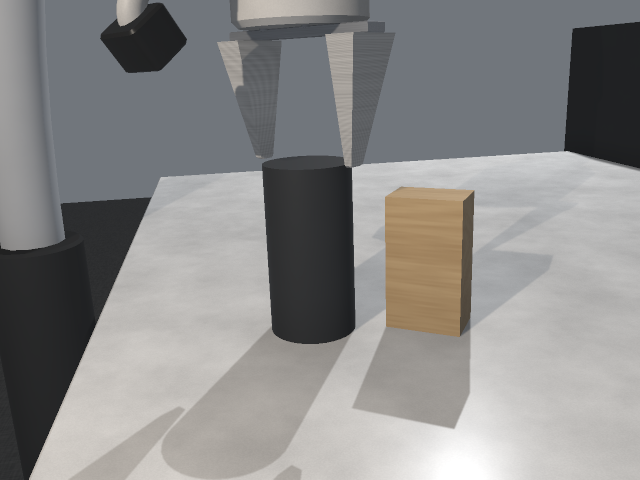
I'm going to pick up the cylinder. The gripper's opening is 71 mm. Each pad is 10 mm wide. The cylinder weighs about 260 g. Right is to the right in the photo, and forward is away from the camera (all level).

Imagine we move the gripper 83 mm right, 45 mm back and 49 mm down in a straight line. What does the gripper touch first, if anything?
The cylinder
